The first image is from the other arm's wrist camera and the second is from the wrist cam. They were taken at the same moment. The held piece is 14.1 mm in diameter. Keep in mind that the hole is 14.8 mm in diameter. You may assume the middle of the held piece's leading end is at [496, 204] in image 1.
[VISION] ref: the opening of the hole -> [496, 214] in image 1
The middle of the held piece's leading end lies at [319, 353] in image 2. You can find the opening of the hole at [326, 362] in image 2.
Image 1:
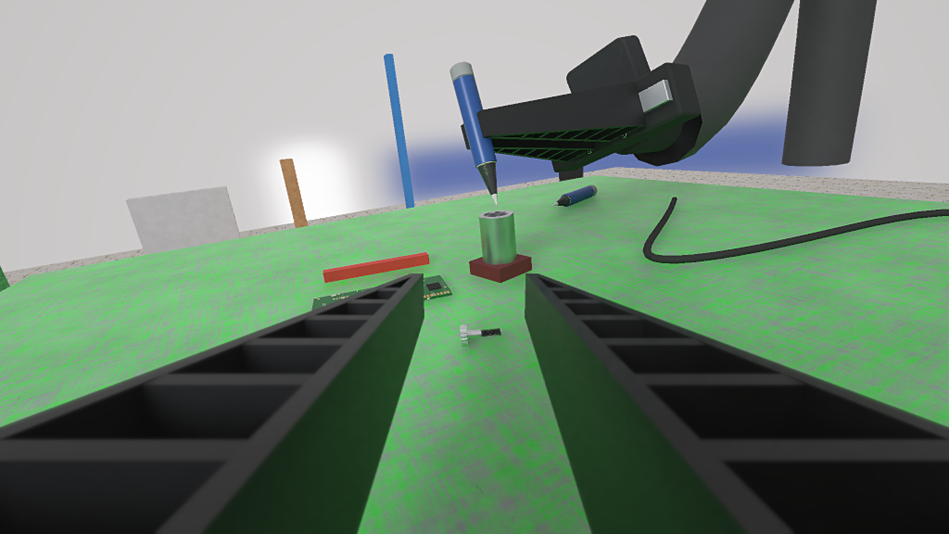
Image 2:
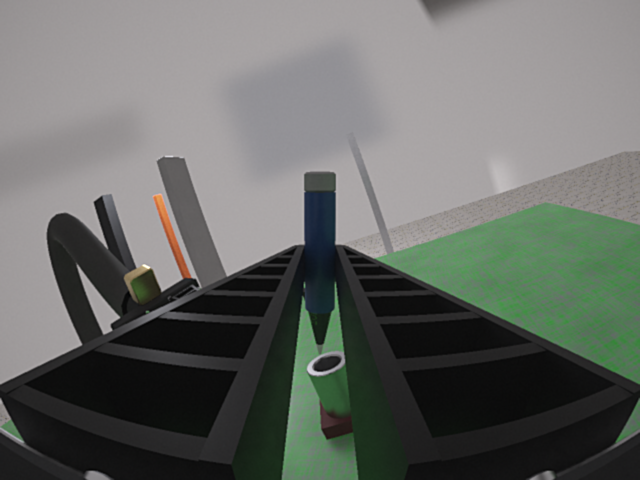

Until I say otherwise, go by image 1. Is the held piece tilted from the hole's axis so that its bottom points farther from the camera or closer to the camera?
Closer
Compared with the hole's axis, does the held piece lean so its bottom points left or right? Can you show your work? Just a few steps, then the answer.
Bottom at [496, 204]
50 mm back along its center line: [476, 127]
If it were straight, that would be at [490, 120]
The difference has a component of 14.7 px left
At about 1.65 px/mm, that's 14.7 / 1.65 = 8.9 mm
Its tail end leans asin(8.9 / 50) = 10° that way, so its bottom points right
So: Right
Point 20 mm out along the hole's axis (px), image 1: [493, 182]
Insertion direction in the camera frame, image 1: [0.10, 0.94, 0.31]
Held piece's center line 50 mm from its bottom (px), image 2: [319, 258]
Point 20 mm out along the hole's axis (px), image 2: [313, 330]
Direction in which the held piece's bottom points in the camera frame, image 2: [0.00, 0.98, 0.19]
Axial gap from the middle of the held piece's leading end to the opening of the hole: 6.2 mm
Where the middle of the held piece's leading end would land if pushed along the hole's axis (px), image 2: [324, 363]
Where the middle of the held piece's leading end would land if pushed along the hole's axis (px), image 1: [497, 214]
